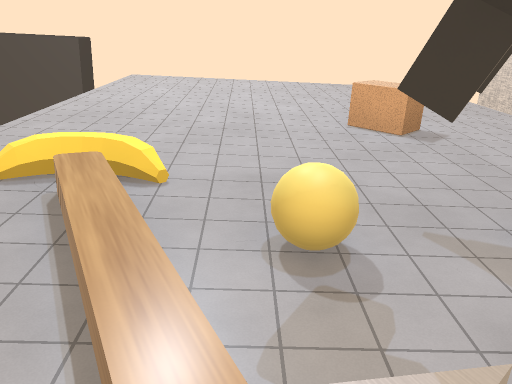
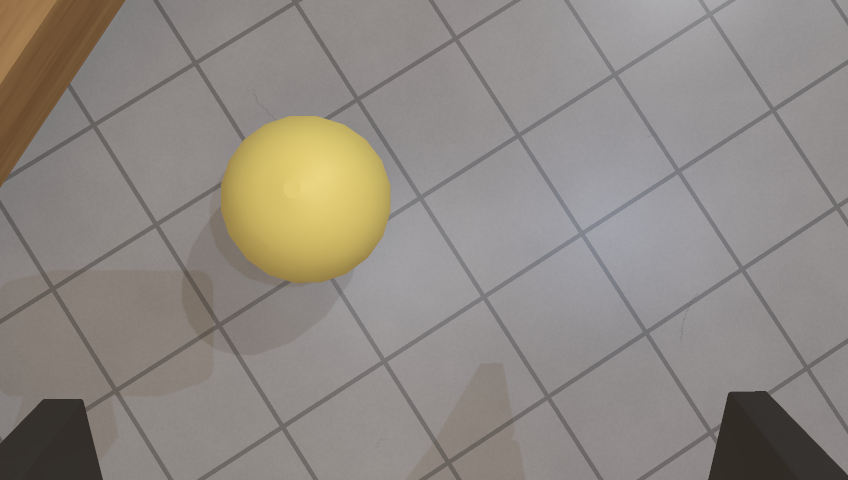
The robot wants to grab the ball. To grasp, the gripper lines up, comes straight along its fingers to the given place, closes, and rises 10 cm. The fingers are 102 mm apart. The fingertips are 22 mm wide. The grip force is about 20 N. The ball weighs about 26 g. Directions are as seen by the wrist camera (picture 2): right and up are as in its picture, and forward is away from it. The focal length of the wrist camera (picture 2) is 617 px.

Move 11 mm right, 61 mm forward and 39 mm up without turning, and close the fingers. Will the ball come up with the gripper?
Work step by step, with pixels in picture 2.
Open fingertips: [261, 224] and [647, 222]
Their height above the table: 22 mm
Way in: a finger hits the ball at [244, 218].
Answer: No
